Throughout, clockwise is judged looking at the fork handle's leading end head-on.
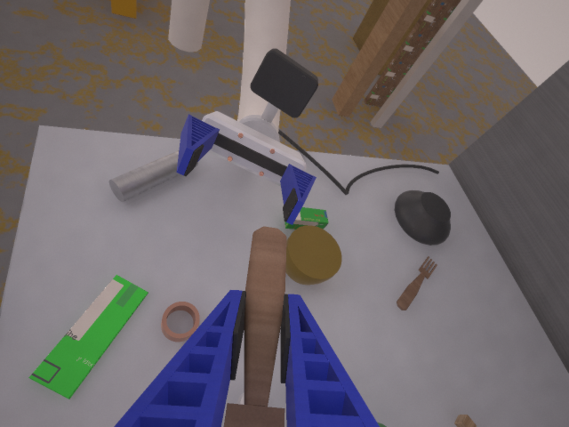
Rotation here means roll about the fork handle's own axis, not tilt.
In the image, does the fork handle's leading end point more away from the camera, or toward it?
away
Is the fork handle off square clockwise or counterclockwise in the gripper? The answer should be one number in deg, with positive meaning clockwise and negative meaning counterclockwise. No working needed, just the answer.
-6
